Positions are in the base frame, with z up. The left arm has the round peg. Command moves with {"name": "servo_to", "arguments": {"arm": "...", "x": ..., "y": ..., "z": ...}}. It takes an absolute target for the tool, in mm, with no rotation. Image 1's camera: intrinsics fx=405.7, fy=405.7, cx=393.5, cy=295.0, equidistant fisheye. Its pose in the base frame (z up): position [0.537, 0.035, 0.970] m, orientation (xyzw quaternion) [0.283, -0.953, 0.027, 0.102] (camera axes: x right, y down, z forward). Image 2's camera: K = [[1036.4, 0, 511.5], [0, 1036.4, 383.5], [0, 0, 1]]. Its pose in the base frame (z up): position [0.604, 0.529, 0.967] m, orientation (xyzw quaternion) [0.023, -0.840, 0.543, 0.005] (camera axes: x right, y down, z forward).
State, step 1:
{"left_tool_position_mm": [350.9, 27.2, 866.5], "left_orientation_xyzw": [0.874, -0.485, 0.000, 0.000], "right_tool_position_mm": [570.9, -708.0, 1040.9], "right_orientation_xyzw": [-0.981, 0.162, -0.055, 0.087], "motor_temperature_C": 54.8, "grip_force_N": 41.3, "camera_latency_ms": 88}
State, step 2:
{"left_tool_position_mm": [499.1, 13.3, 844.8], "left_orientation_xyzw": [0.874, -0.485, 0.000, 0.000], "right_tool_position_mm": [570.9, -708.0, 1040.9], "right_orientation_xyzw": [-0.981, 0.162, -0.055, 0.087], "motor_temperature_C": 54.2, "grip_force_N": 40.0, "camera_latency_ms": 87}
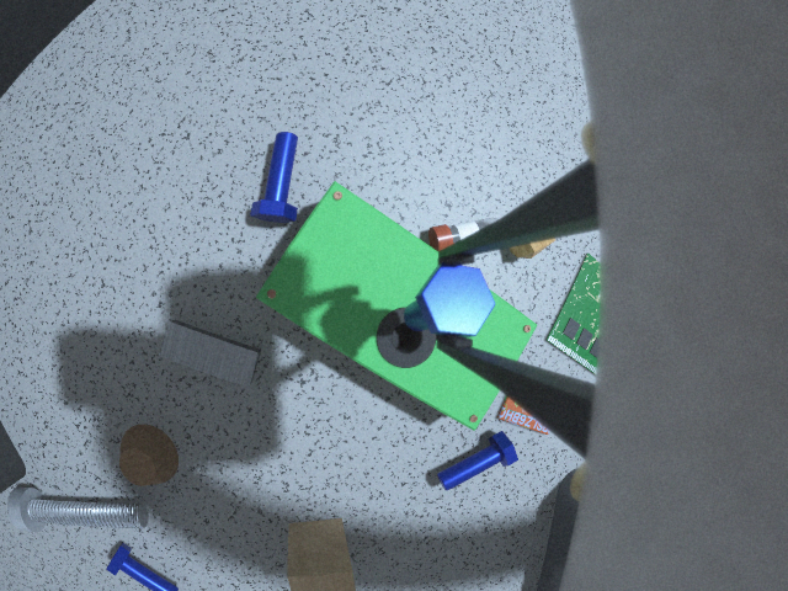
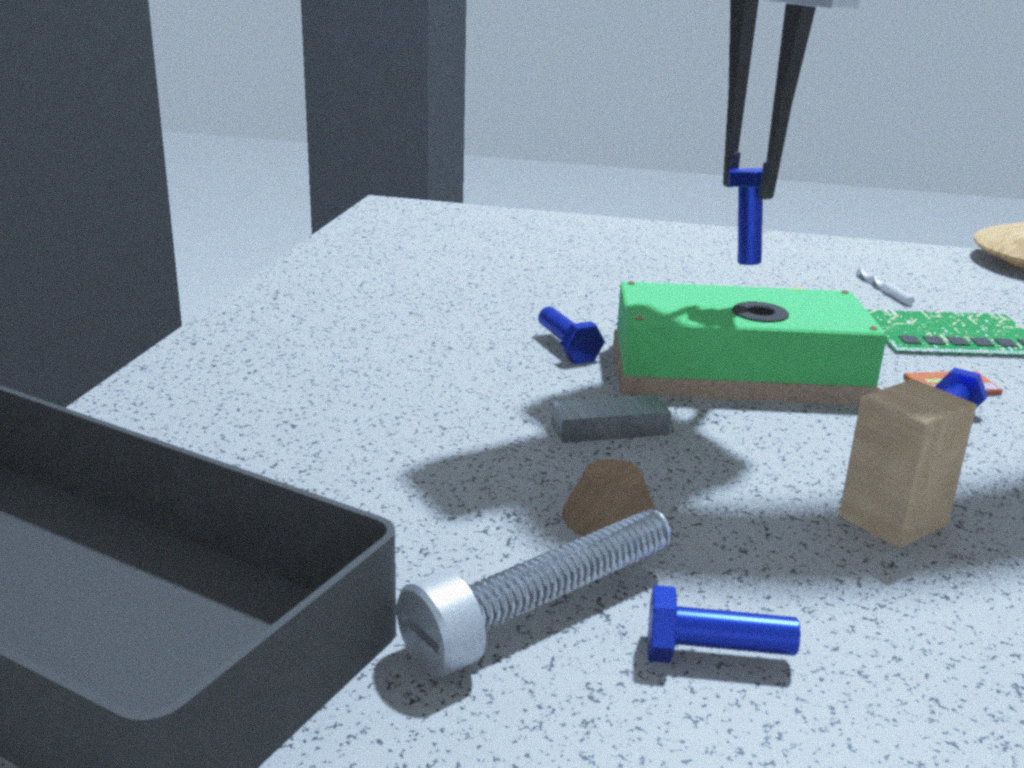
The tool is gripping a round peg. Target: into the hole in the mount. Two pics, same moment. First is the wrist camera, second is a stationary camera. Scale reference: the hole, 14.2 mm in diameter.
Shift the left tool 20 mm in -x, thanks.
{"name": "servo_to", "arguments": {"arm": "left", "x": 479.1, "y": 13.3, "z": 844.8}}
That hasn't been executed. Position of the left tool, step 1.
[350.9, 27.2, 866.5]
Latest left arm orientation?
[0.874, -0.485, 0.000, 0.000]
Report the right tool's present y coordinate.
-708.0 mm
